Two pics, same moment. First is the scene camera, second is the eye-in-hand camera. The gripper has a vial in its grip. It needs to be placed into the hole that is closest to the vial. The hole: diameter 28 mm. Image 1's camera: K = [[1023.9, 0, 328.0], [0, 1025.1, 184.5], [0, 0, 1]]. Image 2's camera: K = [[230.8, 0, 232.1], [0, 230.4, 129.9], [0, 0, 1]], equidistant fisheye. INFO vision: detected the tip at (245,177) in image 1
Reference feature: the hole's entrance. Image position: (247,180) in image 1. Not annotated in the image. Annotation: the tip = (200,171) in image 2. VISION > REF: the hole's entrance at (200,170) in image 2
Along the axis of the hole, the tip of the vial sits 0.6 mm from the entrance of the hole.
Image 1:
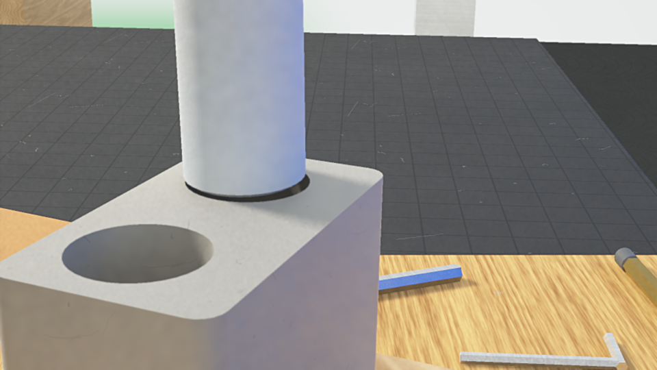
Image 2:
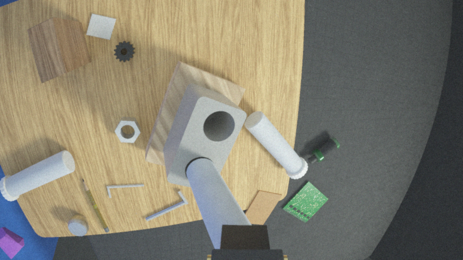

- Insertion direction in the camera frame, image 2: [-0.33, -0.38, 0.87]
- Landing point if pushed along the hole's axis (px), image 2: (200,170)

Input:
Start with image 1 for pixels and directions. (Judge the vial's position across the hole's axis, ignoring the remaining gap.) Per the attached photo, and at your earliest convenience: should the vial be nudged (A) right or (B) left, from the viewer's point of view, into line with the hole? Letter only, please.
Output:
A

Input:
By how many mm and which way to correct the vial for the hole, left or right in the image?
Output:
0.6 mm right
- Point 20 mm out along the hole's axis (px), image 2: (205,182)

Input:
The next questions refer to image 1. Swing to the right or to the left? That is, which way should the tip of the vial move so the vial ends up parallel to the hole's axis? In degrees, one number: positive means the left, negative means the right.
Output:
1
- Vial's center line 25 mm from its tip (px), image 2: (208,186)
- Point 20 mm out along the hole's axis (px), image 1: (247,93)
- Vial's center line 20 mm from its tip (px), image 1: (241,90)
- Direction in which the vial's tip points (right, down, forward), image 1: [0.00, 0.93, 0.36]
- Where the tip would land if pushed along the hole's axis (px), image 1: (245,179)

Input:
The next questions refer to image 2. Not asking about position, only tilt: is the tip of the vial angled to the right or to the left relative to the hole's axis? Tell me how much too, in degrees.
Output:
2° left

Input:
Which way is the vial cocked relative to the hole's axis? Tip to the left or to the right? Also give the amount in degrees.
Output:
2° left
